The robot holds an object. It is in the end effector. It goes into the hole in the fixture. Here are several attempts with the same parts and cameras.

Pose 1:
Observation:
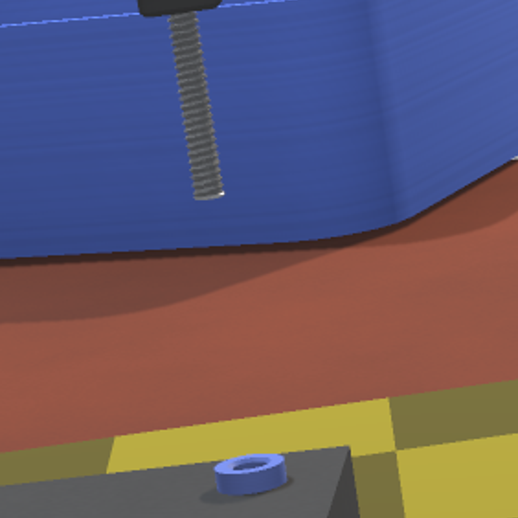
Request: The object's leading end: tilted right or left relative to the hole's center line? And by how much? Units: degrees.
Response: 0.0°
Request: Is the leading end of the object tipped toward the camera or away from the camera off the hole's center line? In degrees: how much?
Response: 0.0°

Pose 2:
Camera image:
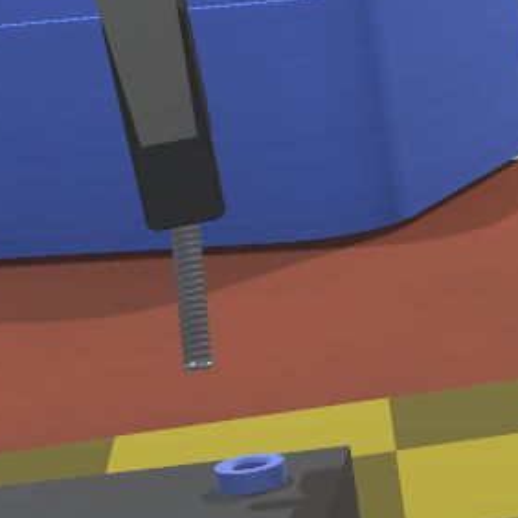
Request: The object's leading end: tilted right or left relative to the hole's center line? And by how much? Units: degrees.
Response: left, 3.2°
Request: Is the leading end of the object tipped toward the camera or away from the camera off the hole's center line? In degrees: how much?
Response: toward, 21.1°

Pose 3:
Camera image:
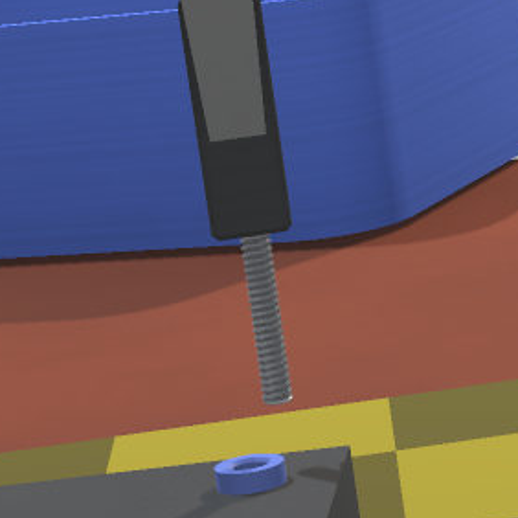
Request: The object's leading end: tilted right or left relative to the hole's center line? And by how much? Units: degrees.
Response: left, 0.2°
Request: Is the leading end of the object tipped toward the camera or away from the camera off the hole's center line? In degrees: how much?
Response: away, 2.6°

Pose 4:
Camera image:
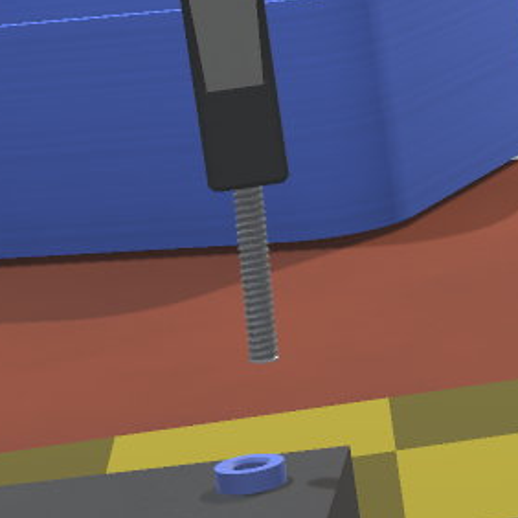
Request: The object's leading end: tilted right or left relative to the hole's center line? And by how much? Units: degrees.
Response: left, 2.9°
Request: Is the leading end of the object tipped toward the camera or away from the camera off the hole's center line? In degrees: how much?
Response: 0.0°

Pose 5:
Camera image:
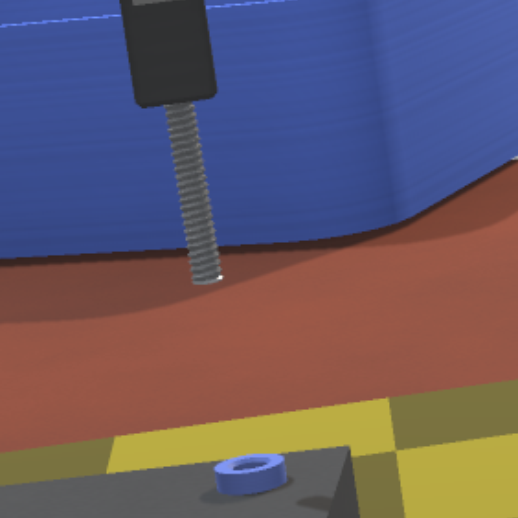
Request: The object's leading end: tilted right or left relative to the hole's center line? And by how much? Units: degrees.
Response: right, 0.7°
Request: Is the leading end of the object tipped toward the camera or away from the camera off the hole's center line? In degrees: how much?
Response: away, 0.5°

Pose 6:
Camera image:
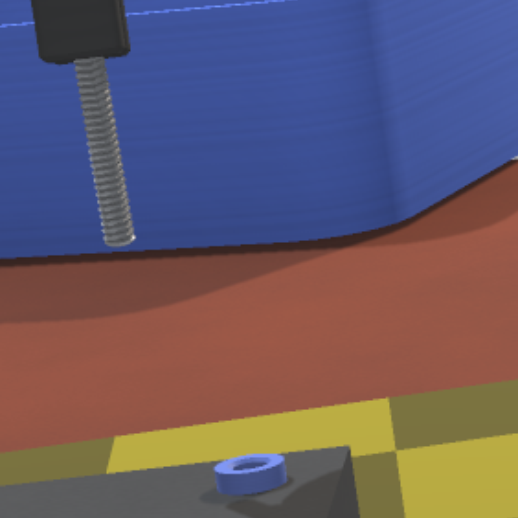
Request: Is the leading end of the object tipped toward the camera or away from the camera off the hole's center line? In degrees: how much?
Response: away, 12.5°

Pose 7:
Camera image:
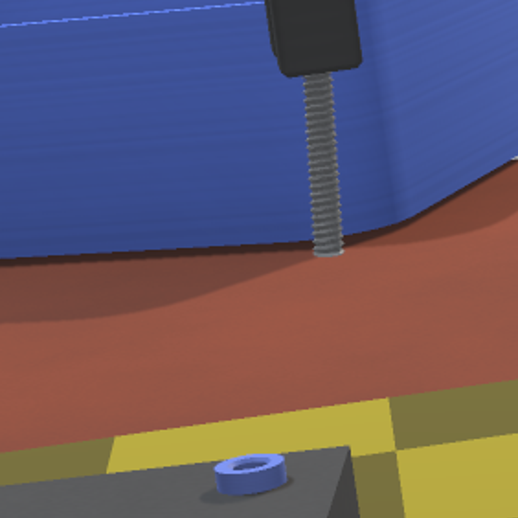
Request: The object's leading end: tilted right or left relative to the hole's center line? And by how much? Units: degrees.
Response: left, 4.3°
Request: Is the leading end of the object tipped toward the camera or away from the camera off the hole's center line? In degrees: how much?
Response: toward, 0.1°

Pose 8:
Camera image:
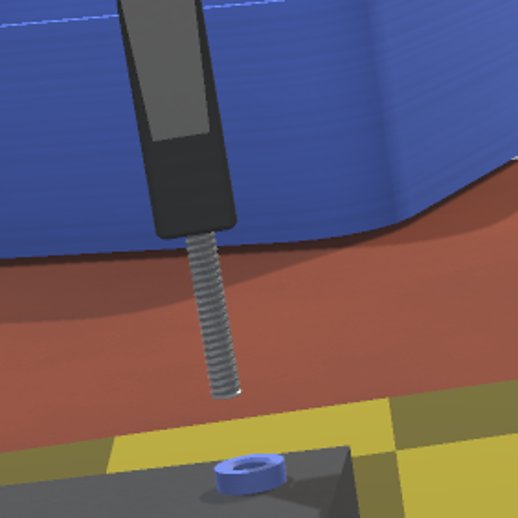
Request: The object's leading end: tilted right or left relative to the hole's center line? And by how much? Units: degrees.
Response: right, 1.0°
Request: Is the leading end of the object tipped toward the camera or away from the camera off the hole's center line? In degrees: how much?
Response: away, 3.3°
